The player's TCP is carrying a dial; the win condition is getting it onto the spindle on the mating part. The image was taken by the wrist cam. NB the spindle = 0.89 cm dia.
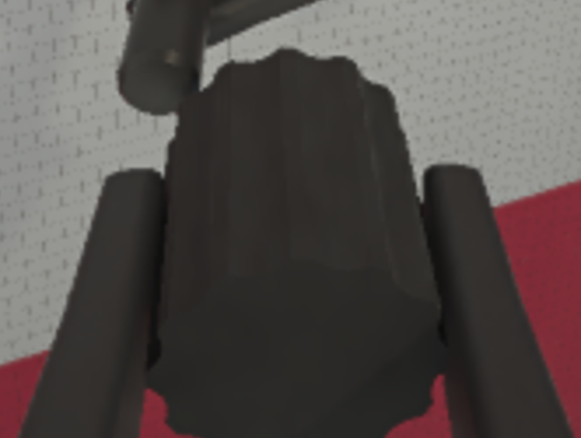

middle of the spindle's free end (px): [157, 88]
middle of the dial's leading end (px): [287, 142]
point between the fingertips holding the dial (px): [293, 203]
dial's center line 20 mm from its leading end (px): [299, 344]
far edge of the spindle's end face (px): [156, 115]
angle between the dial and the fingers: 4.0 degrees
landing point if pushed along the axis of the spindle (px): [287, 117]
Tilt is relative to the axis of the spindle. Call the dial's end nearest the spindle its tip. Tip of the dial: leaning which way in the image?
Left
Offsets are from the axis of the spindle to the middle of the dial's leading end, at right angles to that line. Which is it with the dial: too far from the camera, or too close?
Too far from the camera, 2.6 mm.
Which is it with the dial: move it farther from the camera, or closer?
Move it closer to the camera, 2.6 mm.
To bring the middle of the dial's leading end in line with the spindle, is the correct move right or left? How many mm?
left, 13.8 mm
